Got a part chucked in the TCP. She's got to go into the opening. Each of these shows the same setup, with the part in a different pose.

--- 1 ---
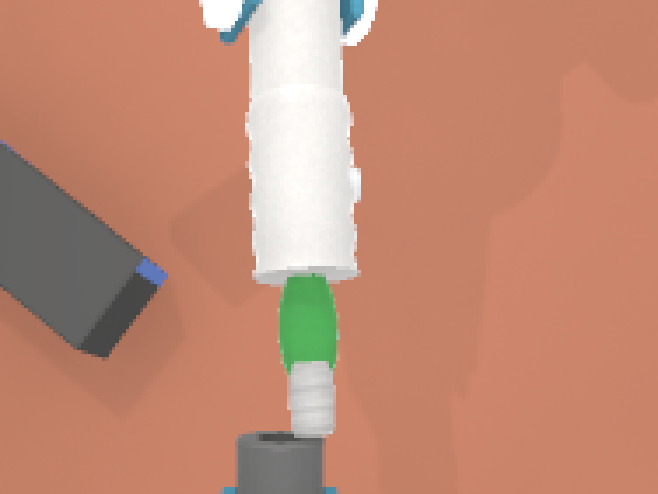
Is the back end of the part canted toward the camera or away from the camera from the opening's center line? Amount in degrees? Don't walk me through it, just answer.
away, 9.2°
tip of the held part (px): (313, 435)
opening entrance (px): (280, 437)
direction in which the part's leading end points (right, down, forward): [0.05, 1.00, 0.05]
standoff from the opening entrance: 1 mm

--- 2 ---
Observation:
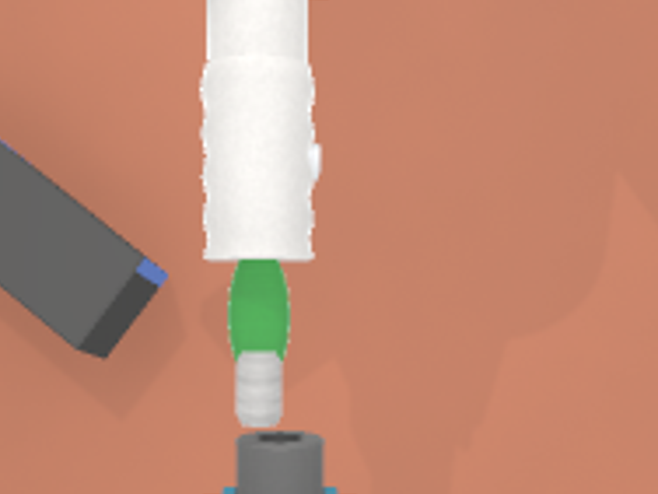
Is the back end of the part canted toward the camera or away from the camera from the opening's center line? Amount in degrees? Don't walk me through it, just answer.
0.0°
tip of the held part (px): (259, 423)
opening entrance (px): (280, 437)
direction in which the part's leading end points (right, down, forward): [0.00, 0.98, 0.21]
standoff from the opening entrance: 2 mm

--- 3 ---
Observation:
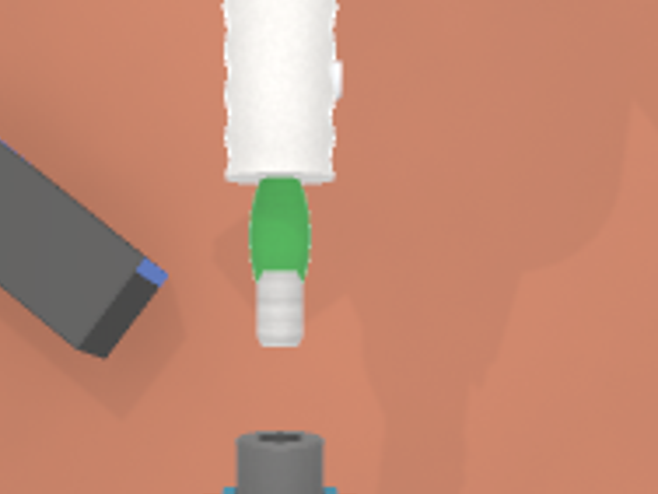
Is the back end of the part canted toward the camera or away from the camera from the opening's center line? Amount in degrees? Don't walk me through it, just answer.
away, 0.1°
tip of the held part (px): (279, 346)
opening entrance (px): (280, 437)
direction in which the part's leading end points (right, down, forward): [0.00, 0.98, 0.21]
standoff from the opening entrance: 13 mm

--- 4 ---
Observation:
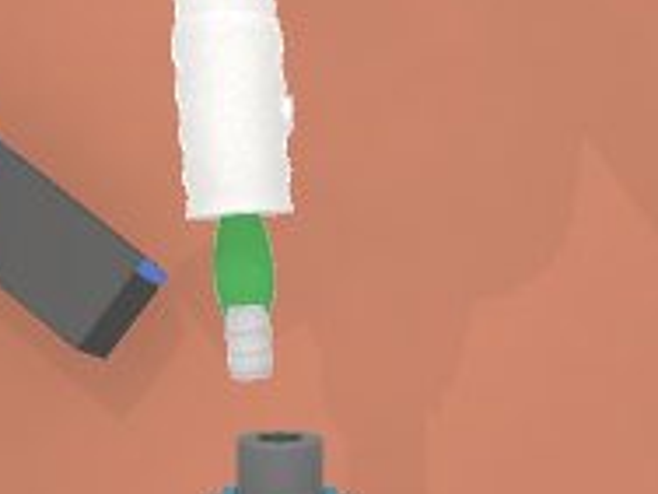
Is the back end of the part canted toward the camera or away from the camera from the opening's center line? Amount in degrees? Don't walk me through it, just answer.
toward, 1.4°
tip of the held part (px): (251, 376)
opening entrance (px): (280, 437)
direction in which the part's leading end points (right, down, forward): [0.06, 0.97, 0.24]
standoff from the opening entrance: 9 mm
